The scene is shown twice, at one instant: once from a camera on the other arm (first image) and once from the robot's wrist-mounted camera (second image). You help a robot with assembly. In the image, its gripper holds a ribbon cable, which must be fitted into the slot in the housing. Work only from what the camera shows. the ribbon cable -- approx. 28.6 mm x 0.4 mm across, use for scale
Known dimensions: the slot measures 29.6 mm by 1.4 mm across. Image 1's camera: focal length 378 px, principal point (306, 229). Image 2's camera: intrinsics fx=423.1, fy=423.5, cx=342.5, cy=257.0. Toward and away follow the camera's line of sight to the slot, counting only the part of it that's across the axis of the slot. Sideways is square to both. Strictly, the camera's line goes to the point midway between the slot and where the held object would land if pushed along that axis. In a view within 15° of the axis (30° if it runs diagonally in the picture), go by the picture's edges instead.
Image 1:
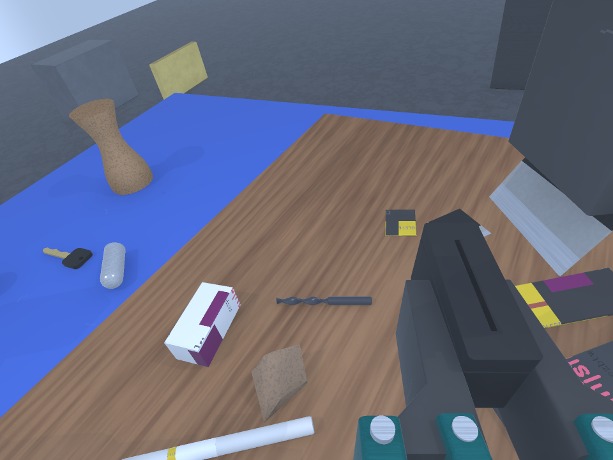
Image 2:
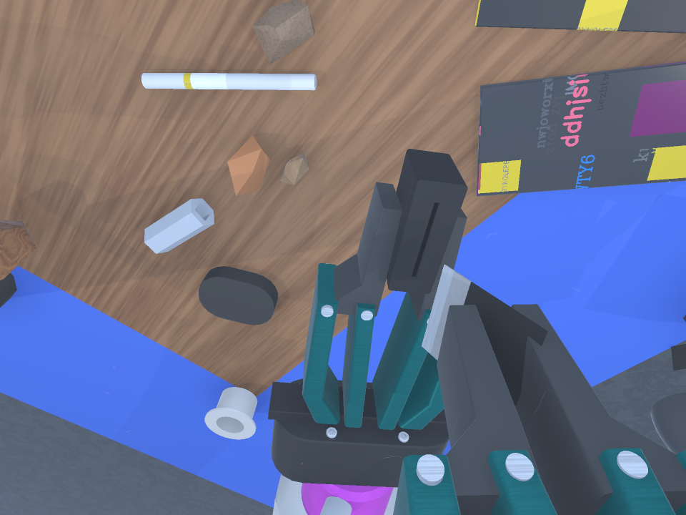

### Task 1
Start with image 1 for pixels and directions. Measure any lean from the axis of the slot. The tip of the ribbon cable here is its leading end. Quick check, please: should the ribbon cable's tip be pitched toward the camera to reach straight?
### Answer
No
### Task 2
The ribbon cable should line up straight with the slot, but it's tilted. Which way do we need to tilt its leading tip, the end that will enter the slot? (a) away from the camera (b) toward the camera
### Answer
a
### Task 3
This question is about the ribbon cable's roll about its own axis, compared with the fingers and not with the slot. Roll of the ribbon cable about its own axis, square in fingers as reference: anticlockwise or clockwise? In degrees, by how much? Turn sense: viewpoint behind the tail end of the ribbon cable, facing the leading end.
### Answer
Clockwise, 9.2°
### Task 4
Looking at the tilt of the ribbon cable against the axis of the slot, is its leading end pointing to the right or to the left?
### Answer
Left
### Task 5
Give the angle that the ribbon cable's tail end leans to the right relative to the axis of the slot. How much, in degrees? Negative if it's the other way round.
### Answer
18.6
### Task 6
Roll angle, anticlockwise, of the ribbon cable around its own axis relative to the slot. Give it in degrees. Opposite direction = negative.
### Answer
-2.6
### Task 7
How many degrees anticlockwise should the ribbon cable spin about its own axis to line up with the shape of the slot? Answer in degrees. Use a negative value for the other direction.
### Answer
2.6
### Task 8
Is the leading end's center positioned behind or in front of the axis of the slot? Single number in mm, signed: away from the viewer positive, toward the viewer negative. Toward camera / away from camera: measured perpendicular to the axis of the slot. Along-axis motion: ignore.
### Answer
-5.8
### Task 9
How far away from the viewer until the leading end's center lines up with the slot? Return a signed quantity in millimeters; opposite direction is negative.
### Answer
5.8
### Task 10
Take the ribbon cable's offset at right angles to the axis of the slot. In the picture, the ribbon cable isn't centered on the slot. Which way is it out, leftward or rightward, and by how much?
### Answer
Rightward, 4.1 mm
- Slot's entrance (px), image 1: (473, 279)
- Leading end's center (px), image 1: (518, 230)
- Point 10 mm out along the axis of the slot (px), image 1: (485, 251)
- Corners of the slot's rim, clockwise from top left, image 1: (454, 239), (459, 239), (498, 330), (491, 330)
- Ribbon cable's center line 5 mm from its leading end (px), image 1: (538, 210)
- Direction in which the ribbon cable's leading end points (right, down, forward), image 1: [-0.48, 0.74, 0.47]
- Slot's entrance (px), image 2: (424, 242)
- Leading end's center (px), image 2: (432, 307)
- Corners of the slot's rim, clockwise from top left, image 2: (435, 203), (439, 203), (415, 277), (411, 276)
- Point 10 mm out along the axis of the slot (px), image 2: (430, 260)
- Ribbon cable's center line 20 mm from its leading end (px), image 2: (485, 347)
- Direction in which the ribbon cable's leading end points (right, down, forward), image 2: [-0.53, -0.44, 0.72]
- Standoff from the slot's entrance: 23.2 mm
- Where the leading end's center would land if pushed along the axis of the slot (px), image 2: (419, 259)
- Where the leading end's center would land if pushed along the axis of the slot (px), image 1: (483, 302)
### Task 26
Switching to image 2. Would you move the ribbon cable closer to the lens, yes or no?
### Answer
Yes
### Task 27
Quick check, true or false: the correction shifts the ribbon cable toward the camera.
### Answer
True
